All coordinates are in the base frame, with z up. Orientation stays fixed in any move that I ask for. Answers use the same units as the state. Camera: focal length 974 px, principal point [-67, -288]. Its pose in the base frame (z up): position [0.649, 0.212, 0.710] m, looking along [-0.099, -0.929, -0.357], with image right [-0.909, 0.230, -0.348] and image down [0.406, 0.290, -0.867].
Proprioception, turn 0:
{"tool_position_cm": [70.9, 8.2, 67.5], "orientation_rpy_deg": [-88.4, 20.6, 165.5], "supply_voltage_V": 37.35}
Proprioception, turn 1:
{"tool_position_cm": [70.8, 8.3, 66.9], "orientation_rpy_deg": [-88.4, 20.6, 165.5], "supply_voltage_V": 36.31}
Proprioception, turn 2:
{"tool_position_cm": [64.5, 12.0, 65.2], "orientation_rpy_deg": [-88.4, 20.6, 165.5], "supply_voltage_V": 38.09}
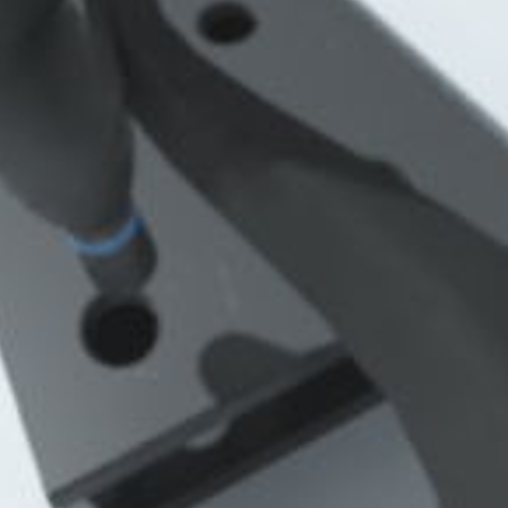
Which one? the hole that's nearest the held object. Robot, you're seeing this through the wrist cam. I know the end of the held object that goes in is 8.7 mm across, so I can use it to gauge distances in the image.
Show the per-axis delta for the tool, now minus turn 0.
[-6.4, 3.8, -2.3]

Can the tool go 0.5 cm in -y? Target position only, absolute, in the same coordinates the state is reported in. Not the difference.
[64.5, 11.5, 65.2]

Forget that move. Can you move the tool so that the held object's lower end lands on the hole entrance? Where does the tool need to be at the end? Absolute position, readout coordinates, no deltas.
[64.8, 11.7, 64.0]
